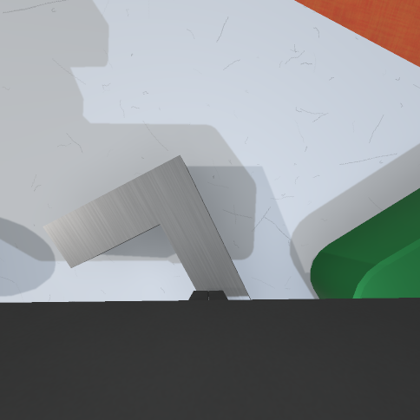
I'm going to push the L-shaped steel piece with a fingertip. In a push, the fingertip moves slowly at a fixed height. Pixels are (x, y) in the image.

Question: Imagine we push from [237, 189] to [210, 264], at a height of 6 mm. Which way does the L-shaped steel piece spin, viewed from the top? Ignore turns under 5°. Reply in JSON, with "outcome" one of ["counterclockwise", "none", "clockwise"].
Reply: {"outcome": "clockwise"}
